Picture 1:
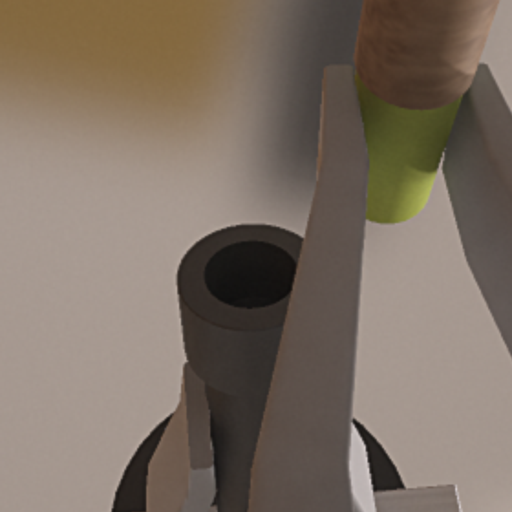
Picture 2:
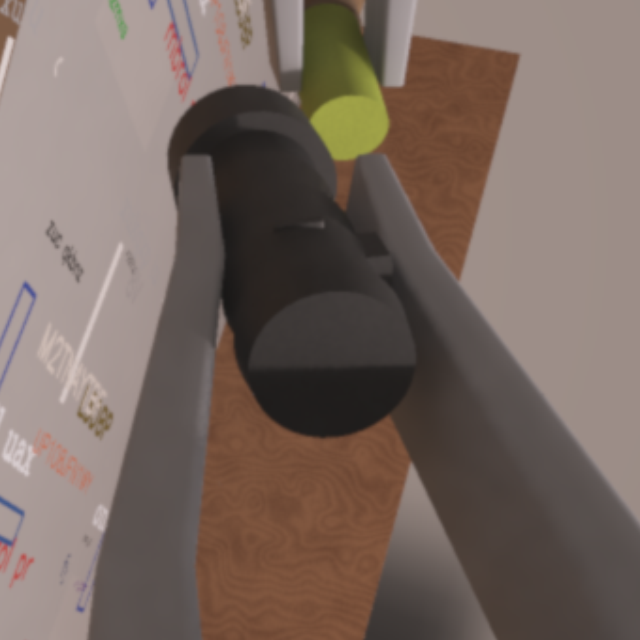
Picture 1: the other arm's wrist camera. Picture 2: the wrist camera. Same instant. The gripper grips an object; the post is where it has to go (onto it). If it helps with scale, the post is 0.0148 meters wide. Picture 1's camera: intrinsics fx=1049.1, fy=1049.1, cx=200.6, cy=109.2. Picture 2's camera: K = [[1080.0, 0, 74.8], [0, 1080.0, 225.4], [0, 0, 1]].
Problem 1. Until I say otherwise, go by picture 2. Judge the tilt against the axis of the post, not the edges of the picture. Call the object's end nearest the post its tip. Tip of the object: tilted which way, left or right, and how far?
7° to the left
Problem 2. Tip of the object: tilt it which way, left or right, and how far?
7° to the right
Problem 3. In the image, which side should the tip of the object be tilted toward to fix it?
Right
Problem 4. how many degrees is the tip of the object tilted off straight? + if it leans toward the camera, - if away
-19°
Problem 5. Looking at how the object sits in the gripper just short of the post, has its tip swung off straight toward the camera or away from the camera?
Its tip has swung 19° away from the camera.
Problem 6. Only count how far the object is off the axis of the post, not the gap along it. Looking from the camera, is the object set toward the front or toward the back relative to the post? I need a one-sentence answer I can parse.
It is set toward the front.
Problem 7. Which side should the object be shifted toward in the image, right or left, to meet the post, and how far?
Right, 19.1 mm
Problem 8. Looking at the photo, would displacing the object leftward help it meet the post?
No
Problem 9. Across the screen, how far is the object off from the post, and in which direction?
19.1 mm to the left
